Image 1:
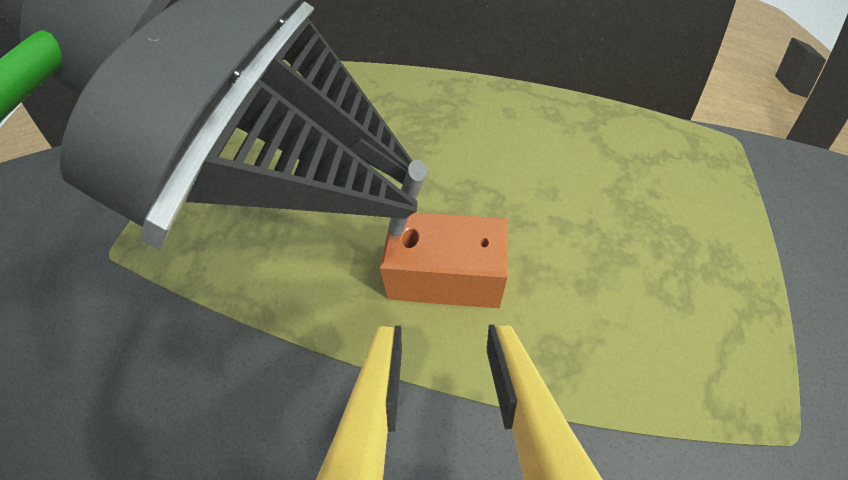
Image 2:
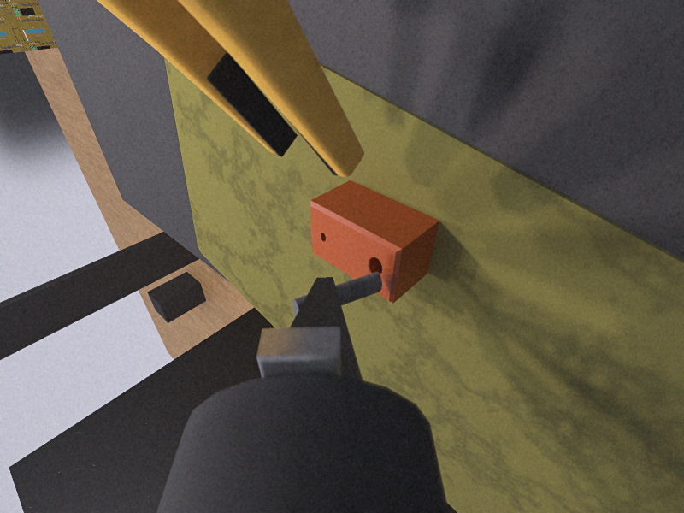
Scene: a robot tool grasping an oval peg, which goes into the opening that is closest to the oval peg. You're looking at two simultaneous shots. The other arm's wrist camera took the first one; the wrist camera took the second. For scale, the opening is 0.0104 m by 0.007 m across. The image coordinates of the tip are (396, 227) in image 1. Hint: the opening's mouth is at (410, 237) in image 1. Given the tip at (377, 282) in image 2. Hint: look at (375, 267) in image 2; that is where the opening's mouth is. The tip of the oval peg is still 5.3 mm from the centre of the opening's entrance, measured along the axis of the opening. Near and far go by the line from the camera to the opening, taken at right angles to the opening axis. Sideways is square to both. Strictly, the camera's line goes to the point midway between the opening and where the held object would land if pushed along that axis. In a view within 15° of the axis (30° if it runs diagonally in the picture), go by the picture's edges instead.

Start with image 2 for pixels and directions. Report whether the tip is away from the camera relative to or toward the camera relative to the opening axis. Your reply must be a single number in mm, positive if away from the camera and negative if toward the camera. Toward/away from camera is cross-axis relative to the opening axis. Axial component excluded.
-2
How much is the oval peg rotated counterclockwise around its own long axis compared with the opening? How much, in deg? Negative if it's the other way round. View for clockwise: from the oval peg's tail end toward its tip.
3
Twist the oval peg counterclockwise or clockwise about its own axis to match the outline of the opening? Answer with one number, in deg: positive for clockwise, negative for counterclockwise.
3
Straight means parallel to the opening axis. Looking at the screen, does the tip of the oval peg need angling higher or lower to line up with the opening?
Higher
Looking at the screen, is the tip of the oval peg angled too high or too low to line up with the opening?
Too low
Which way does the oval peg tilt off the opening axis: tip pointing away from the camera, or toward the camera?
Toward
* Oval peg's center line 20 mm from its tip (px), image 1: (406, 199)
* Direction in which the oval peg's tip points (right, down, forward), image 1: [-0.26, 0.51, 0.82]
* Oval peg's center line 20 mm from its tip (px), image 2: (335, 296)
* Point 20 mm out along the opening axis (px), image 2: (344, 291)
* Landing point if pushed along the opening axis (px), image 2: (385, 275)
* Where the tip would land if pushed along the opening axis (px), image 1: (397, 234)
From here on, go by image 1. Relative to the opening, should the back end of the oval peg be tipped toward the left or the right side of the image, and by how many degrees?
Toward the left side, 17 degrees
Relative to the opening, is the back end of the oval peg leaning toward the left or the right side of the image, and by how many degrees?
Toward the right side, 17 degrees
